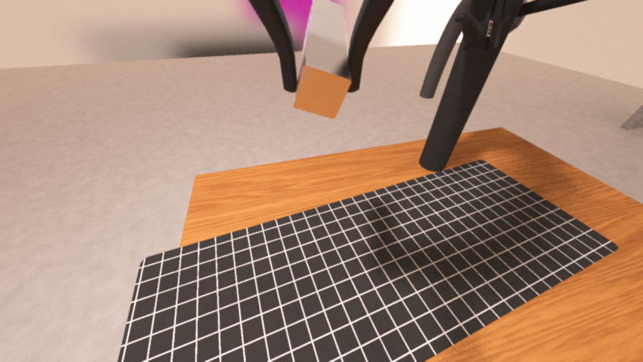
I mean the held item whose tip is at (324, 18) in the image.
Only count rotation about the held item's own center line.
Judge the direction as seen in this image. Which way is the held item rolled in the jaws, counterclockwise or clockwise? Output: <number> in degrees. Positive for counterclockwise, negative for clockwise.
-18

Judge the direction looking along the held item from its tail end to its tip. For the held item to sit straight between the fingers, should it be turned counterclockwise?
yes

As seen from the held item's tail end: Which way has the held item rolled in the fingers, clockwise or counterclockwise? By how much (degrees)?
clockwise, 18°

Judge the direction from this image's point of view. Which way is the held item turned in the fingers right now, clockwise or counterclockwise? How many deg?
clockwise, 18°
